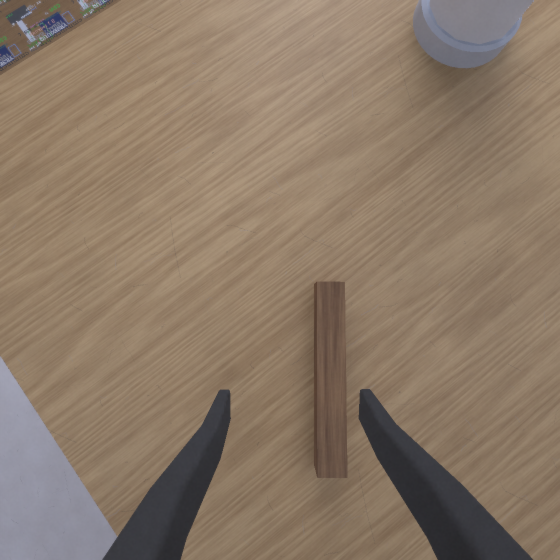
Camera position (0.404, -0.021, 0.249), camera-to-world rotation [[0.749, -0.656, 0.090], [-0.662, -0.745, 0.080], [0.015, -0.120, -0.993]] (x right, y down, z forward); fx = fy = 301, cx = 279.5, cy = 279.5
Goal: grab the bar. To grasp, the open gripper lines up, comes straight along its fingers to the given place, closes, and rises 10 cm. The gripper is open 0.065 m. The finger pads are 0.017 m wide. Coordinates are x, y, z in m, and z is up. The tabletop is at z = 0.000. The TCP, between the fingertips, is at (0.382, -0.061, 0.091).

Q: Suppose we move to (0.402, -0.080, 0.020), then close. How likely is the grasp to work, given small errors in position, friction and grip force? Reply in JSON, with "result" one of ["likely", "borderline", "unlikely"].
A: {"result": "borderline"}
